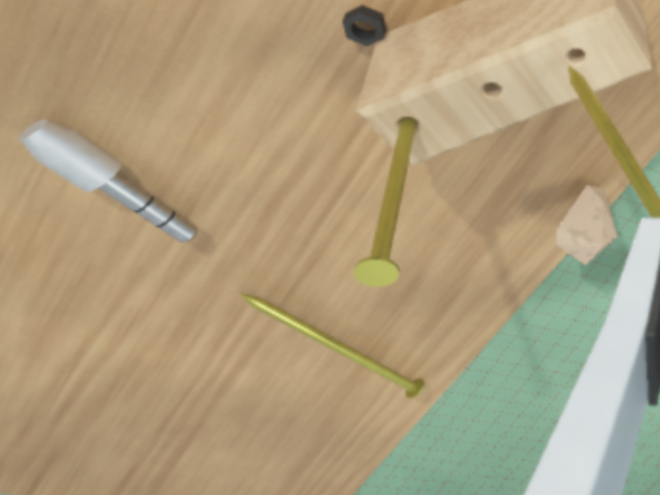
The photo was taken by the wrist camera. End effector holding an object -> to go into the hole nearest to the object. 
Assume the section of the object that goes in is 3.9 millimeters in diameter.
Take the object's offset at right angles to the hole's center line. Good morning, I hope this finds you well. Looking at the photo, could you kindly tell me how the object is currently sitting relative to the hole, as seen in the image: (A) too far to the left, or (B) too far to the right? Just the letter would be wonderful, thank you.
A
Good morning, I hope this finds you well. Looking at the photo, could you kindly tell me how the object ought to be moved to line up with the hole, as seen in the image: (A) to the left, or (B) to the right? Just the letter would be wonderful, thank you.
B
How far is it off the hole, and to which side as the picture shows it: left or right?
2.0 mm to the left
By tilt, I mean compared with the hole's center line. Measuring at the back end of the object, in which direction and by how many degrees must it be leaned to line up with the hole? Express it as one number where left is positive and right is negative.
+20°
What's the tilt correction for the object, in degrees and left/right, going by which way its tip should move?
20° right
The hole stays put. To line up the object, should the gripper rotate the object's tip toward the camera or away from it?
Rotate the tip 6° away from the camera.
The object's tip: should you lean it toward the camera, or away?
away
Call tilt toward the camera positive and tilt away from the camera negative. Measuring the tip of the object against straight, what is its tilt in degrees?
+6°
